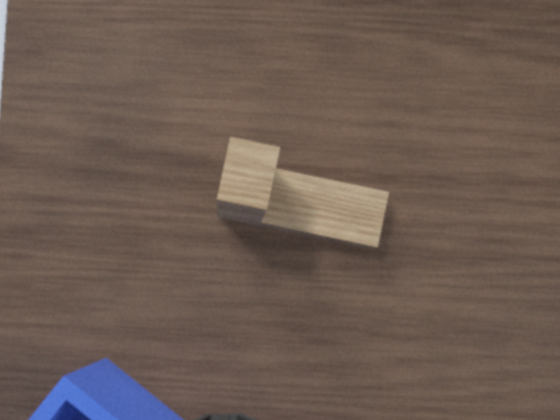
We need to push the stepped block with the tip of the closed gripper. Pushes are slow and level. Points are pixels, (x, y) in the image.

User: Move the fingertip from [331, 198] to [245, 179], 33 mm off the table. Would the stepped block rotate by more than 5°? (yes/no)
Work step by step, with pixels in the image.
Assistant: In the image, it goes mostly left.
The center of mass is at [277, 195]. Projected to the push's height, it's at [281, 187].
The push's line passes through the center of mass.
Pushing left, through the center of mass, slides it with almost no turn.
Answer: no
